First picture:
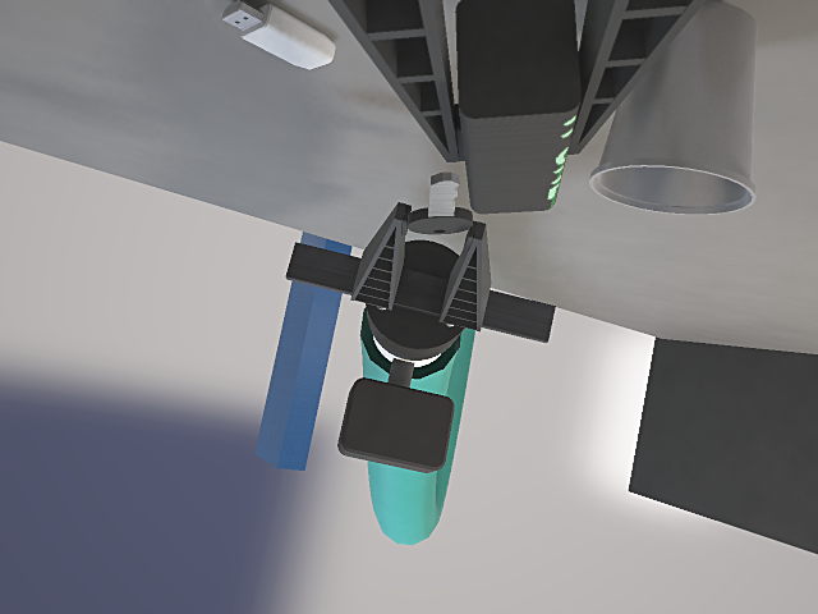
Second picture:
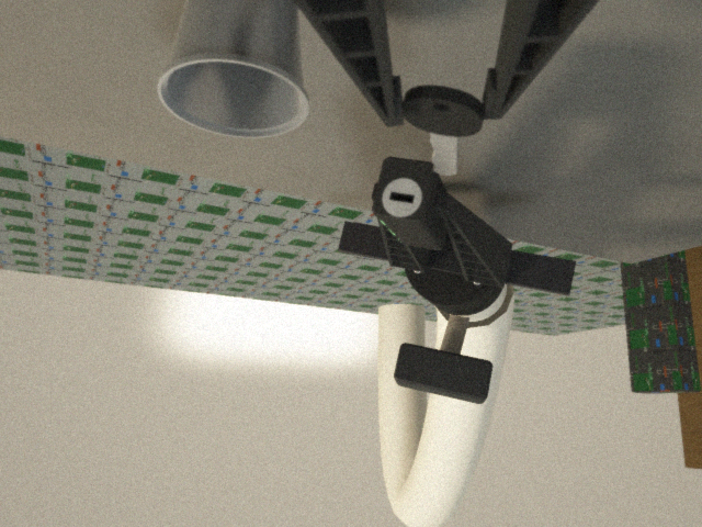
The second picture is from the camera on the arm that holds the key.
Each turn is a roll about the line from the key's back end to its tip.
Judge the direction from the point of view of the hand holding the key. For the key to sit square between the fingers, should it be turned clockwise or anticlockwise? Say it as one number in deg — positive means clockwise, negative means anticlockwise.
-15.3
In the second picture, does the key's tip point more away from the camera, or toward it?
Away
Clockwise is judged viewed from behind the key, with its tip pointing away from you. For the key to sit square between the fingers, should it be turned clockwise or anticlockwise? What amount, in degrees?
Anticlockwise, 15.3°
